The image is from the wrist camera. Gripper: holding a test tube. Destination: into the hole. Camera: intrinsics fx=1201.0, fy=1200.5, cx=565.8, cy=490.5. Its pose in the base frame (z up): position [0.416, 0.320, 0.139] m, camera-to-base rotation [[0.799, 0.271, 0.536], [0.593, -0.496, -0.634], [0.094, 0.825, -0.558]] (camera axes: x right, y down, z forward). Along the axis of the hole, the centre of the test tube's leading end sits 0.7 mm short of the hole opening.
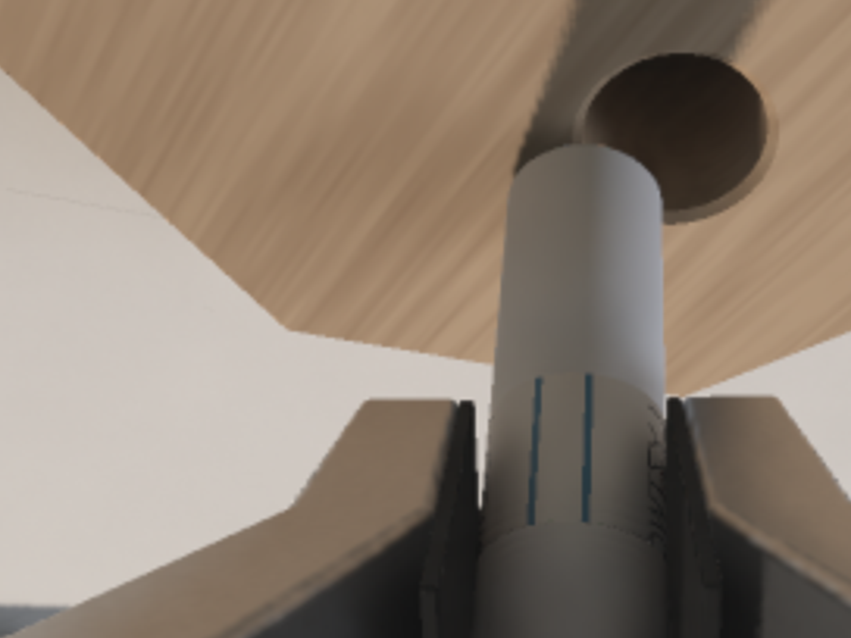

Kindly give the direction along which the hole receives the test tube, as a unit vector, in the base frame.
[0.11, 0.00, -0.99]
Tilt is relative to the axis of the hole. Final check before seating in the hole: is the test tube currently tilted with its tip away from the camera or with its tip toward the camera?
It is tilted with its tip 4° toward the camera.
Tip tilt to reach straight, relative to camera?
4° away from the camera.
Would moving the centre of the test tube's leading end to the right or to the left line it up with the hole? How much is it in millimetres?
8.3 mm right
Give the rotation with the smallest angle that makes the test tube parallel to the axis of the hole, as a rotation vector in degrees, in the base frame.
[-5, -1, -1]
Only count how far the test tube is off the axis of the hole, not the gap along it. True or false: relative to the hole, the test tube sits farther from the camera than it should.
True
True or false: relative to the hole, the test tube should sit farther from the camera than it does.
False
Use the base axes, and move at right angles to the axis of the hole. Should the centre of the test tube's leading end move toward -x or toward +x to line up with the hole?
+x
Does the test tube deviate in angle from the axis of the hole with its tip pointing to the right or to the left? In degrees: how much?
2° right
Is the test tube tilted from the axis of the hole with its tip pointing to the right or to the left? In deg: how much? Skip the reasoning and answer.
2° right
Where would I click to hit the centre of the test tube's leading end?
(584, 198)
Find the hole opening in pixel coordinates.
(674, 142)
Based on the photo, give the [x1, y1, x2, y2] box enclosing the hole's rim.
[581, 59, 768, 216]
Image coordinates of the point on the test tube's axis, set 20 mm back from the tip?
(579, 368)
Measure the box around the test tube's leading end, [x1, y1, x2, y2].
[516, 143, 653, 247]
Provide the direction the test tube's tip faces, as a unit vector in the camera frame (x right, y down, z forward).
[0.03, -0.83, 0.55]
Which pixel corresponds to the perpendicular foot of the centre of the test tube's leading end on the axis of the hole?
(675, 147)
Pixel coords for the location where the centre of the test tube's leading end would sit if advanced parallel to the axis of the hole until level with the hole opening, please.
(584, 193)
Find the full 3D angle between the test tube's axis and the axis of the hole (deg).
5
